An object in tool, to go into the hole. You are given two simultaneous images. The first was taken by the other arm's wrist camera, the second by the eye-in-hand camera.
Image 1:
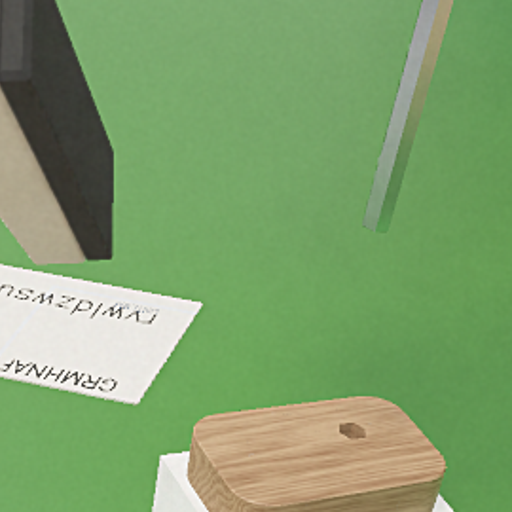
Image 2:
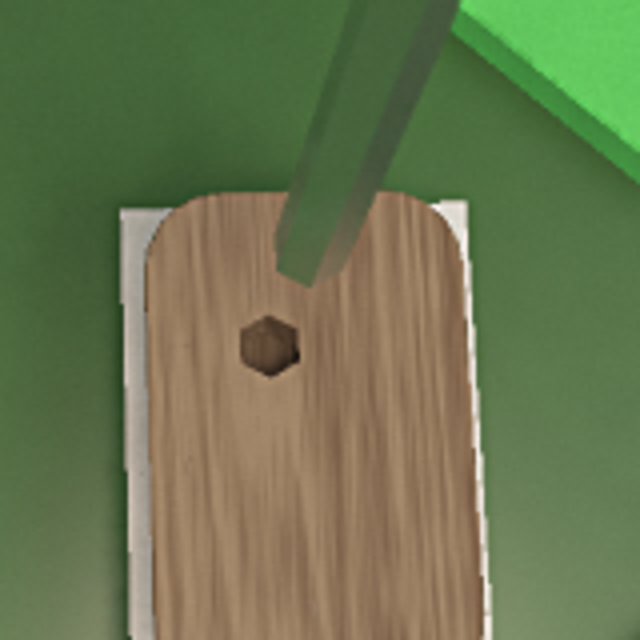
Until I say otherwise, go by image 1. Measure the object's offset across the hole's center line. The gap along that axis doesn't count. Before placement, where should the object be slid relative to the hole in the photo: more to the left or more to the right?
It should be slid more to the right.
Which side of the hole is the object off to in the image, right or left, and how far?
Left, 6.2 mm
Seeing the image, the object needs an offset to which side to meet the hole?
The right
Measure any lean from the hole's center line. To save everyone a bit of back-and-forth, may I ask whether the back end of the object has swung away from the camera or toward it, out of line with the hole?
Toward
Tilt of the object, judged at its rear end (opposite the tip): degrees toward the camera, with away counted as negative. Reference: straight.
3°
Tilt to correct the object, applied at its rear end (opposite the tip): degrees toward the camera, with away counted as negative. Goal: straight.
-3°
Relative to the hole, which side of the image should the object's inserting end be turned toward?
Right
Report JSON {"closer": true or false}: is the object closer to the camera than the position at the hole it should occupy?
{"closer": true}
